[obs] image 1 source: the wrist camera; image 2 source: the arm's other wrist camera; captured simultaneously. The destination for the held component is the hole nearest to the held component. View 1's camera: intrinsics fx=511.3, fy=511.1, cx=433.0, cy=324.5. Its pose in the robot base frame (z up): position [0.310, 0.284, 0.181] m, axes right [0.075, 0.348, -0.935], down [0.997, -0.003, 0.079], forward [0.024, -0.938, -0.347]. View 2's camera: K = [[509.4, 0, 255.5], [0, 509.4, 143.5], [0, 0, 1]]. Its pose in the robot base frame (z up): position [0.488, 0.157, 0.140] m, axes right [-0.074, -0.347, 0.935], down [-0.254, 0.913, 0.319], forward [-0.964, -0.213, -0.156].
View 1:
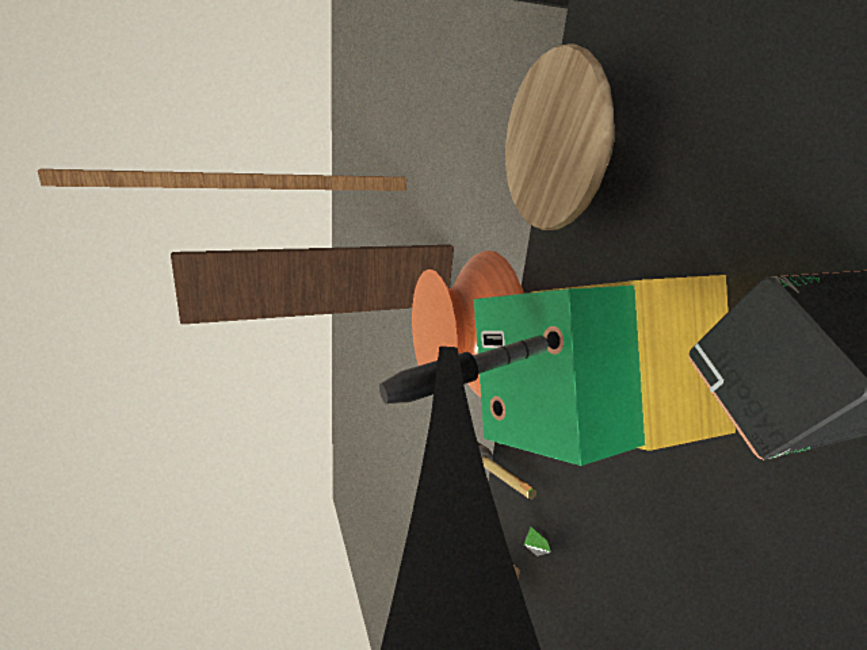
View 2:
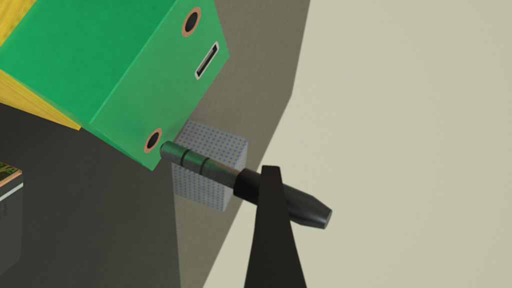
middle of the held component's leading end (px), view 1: [544, 343]
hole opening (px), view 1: [553, 340]
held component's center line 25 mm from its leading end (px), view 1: [483, 362]
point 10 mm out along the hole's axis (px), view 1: [532, 342]
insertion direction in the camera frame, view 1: [0.85, -0.08, 0.53]
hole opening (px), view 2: [152, 140]
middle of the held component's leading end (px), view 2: [163, 148]
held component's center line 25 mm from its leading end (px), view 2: [227, 175]
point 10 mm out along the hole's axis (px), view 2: [176, 155]
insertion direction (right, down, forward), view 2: [-0.85, -0.49, 0.20]
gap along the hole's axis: 5 mm
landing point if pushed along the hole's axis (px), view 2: [151, 141]
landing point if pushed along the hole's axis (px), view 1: [554, 341]

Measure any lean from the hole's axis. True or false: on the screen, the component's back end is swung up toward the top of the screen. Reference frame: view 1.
False

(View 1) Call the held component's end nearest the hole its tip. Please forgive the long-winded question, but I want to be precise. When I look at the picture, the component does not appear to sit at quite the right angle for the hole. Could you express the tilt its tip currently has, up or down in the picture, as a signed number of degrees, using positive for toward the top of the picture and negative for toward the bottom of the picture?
+8°

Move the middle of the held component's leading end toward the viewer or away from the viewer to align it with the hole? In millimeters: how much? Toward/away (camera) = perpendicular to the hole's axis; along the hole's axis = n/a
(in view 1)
0 mm

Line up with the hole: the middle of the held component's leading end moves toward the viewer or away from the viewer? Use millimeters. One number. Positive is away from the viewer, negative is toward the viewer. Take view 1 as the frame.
0

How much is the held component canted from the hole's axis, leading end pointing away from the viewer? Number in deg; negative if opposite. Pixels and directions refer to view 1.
-7

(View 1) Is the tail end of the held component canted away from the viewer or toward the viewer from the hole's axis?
away
